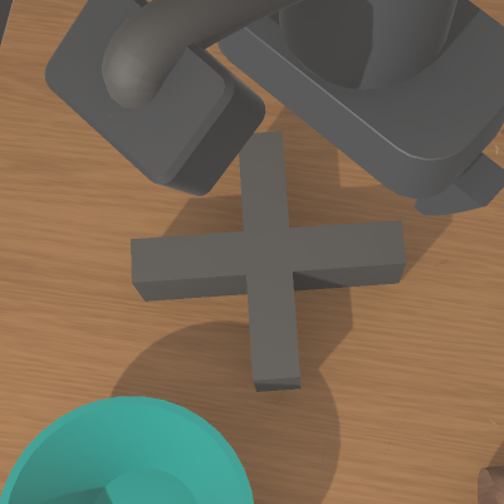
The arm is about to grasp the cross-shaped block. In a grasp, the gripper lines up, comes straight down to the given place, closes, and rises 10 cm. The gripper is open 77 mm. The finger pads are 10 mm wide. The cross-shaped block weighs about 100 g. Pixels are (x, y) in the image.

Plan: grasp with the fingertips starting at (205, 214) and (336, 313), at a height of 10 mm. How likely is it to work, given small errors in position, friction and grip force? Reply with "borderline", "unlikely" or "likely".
likely
